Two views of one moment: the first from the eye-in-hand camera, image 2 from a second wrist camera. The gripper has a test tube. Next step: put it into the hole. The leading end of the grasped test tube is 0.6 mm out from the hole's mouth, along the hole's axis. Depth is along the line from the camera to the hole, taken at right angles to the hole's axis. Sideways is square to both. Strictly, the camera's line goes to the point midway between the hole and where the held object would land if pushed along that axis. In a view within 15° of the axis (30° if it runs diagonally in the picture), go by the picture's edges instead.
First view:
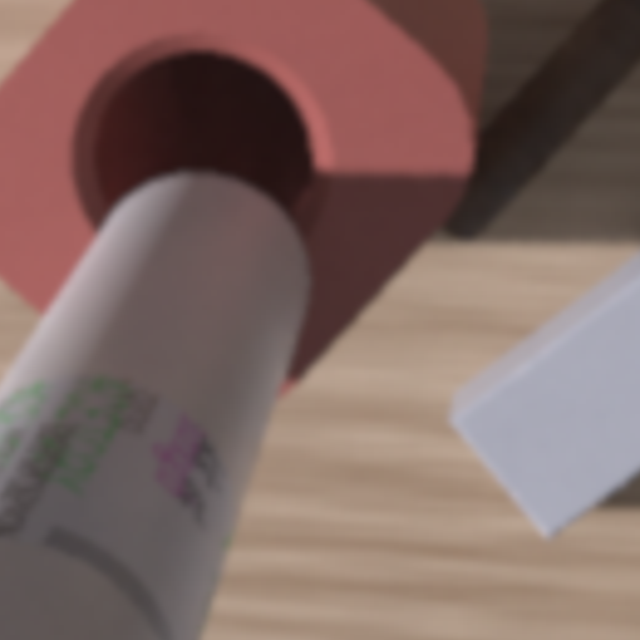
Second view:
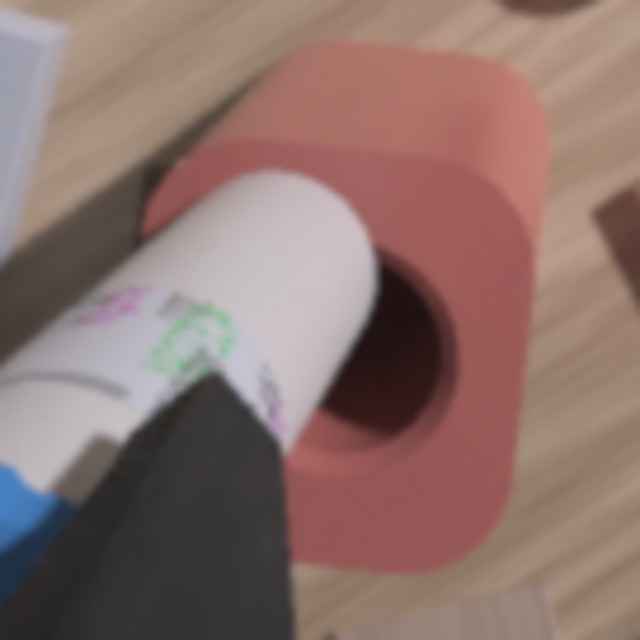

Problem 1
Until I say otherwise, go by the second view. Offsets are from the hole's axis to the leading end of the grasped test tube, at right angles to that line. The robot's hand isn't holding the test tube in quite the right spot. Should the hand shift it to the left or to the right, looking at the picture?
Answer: It should shift it to the right.

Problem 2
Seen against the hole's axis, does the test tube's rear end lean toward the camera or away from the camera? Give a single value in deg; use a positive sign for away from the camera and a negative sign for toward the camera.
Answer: -1

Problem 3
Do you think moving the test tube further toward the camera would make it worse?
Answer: Yes

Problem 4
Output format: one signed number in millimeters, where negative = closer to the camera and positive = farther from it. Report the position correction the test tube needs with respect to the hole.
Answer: 5.8

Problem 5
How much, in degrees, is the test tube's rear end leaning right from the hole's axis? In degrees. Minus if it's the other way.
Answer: -2

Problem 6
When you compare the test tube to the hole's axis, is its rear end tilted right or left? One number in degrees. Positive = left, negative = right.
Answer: 2
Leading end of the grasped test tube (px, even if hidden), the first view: (202,276)
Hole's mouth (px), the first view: (201,162)
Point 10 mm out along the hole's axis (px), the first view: (187,182)
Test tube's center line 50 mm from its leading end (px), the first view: (118,452)
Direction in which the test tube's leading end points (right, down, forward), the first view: [0.01, -0.24, 0.97]
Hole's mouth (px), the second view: (337,358)
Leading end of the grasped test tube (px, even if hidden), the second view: (274,272)
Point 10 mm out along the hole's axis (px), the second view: (327,384)
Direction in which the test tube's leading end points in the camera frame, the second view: [0.06, -0.07, 1.00]
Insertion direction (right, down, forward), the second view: [0.03, -0.11, 0.99]
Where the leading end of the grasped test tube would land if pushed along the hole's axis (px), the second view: (274,270)
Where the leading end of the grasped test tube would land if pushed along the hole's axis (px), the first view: (202,275)

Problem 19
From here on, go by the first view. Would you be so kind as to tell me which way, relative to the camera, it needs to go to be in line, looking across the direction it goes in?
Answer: Toward the camera

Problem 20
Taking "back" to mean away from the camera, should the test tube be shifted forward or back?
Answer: forward
